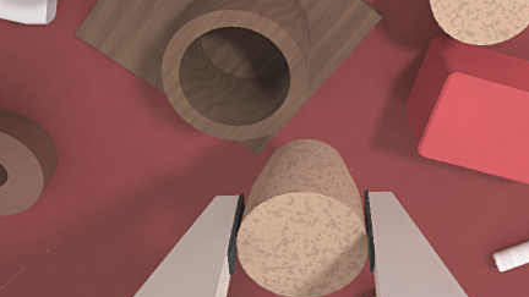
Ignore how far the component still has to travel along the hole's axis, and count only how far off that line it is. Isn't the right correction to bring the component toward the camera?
Yes

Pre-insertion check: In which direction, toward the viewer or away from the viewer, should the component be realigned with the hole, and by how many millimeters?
Toward the viewer, 23.5 mm

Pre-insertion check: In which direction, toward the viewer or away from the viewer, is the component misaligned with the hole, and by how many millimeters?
Away from the viewer, 23.5 mm

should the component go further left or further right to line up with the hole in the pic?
further left

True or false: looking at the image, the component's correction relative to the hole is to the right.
False

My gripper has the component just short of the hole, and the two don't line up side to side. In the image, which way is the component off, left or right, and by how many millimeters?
Right, 23.0 mm
